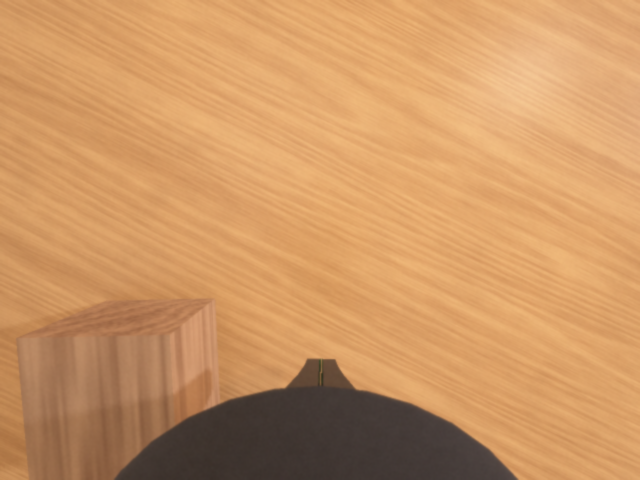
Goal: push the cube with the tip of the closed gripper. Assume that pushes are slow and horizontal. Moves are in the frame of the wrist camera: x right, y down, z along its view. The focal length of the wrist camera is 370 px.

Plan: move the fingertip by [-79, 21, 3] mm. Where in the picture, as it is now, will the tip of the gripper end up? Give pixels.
[122, 420]

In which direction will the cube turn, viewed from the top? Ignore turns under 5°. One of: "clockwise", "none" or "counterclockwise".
clockwise

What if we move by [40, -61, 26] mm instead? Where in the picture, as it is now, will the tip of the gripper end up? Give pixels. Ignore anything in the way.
[407, 216]

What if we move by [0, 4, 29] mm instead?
[320, 354]

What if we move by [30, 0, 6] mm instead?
[394, 363]

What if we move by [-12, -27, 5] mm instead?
[290, 297]
